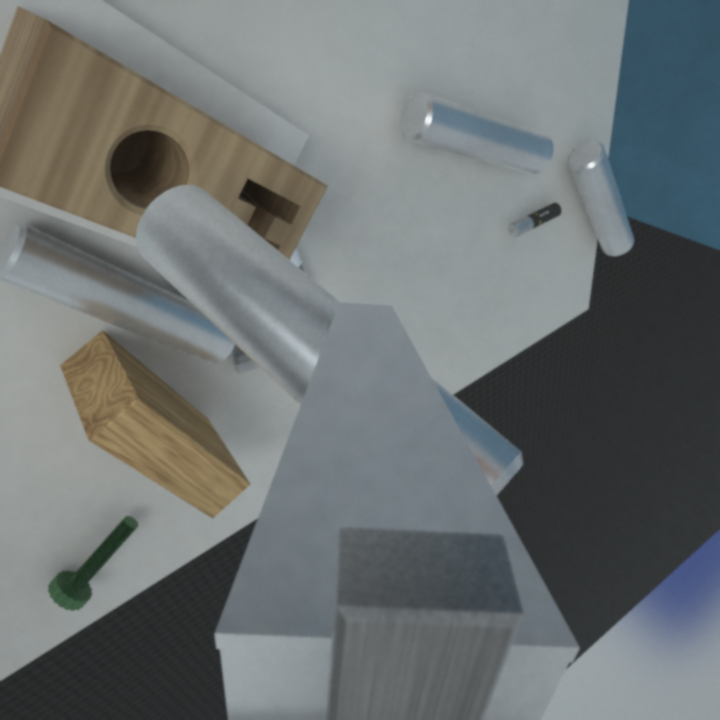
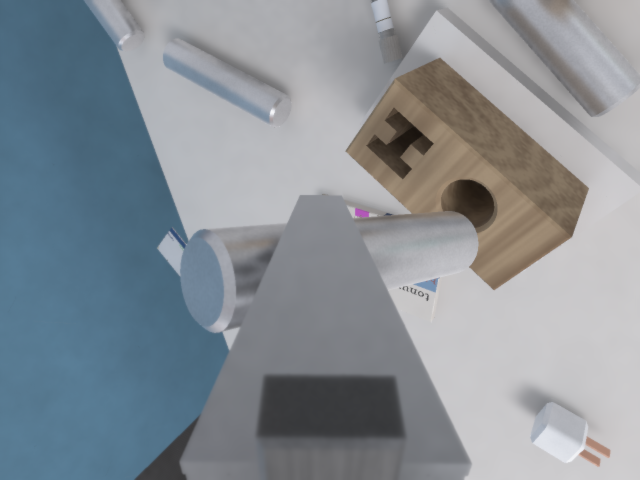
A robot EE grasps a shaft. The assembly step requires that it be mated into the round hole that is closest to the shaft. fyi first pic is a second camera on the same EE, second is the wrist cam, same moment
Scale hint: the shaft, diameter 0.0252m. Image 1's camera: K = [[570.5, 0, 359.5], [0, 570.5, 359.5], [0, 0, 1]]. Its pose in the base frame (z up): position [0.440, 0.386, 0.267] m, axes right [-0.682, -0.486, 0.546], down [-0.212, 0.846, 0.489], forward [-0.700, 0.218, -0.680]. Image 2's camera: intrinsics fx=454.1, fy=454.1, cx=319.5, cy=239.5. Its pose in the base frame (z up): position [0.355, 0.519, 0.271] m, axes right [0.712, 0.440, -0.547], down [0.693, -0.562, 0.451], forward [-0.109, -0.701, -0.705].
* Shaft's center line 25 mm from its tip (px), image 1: (230, 273)
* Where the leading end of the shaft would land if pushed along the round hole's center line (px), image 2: (480, 204)
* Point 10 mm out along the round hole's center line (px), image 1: (162, 181)
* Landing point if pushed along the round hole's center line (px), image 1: (134, 183)
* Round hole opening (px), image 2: (465, 206)
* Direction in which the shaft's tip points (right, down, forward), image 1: [-0.72, -0.62, 0.33]
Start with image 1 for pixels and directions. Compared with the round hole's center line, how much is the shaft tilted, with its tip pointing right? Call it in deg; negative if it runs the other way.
-15
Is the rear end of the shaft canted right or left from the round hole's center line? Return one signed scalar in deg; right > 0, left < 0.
15
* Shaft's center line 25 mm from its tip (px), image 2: (414, 247)
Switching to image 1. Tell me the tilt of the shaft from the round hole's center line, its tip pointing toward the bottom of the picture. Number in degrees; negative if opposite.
-18
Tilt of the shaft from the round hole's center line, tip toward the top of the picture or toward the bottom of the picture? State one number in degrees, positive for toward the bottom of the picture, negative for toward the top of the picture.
-18
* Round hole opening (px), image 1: (153, 172)
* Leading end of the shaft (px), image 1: (172, 222)
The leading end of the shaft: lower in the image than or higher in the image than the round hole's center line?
Lower
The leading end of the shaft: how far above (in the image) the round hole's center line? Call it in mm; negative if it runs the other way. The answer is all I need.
-2.4
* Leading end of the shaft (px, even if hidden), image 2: (451, 241)
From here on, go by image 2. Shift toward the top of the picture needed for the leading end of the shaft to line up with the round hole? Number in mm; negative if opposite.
-2.9
